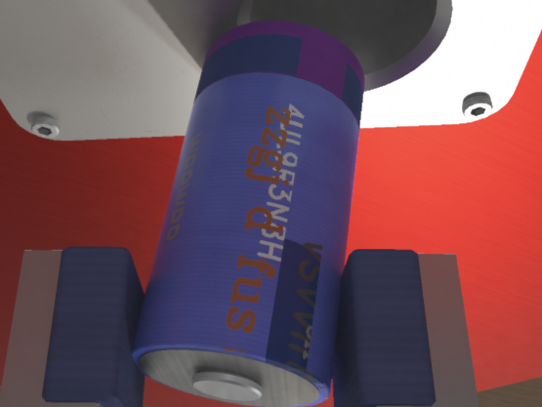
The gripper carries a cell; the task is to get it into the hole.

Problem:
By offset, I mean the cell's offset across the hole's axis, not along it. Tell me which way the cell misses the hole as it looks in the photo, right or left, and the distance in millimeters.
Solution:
Left, 10 millimeters
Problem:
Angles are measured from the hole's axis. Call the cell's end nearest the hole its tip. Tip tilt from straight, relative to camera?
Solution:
1.7° away from the camera.
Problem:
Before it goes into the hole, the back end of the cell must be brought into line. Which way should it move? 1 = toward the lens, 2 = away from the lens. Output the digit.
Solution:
2
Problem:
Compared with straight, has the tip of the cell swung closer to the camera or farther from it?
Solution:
farther
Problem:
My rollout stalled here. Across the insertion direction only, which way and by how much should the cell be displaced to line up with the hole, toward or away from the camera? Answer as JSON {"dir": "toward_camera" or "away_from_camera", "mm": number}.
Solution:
{"dir": "toward_camera", "mm": 7}
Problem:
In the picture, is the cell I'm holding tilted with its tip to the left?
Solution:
No
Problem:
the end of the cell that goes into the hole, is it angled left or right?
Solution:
right
